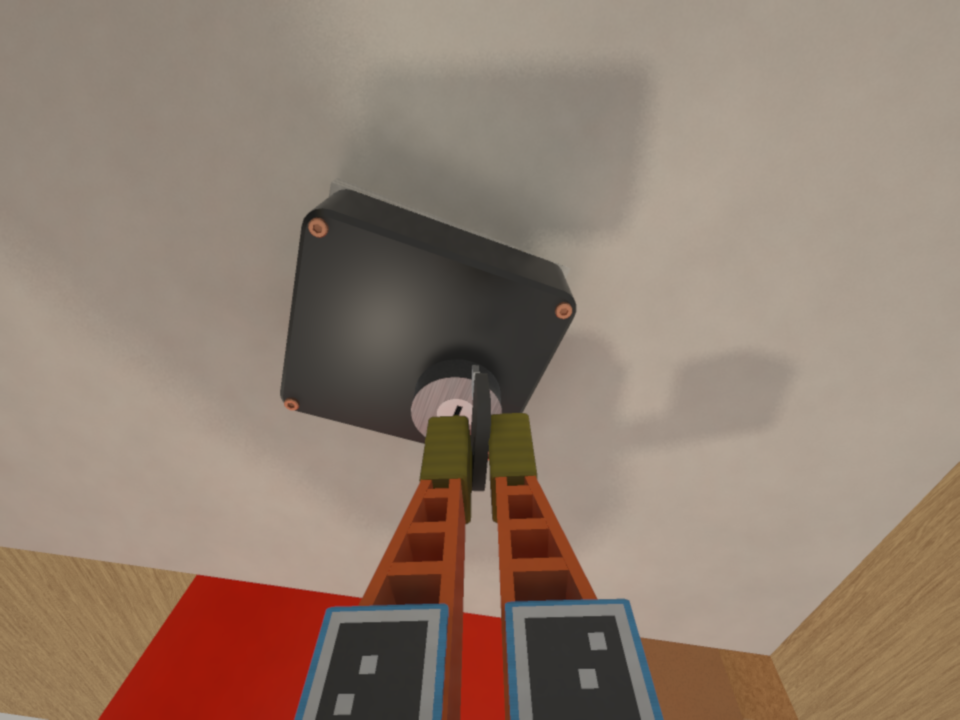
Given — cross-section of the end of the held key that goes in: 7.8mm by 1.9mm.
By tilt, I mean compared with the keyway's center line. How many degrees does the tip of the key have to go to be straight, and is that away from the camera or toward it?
12°, toward the camera

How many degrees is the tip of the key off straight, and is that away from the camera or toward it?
12°, away from the camera

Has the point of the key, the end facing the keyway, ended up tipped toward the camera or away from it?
Away from it

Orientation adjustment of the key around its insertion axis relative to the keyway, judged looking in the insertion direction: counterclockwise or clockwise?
clockwise

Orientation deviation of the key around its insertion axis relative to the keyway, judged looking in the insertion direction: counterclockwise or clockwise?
counterclockwise

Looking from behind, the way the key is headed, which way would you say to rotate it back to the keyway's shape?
Clockwise.

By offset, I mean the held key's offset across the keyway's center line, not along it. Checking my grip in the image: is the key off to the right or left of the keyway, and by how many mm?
Right, 6 mm

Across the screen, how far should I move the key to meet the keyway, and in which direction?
6 mm to the left

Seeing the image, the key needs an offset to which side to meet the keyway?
The left

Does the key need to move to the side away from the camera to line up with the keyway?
Yes

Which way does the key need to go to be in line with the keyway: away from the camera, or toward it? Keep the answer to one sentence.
It needs to go away from the camera.

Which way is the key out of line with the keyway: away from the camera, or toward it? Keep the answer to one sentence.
It is out of line toward the camera.

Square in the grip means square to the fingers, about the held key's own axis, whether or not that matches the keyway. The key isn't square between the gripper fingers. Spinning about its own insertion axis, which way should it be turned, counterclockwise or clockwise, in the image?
counterclockwise

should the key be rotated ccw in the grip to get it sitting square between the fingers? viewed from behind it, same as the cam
yes
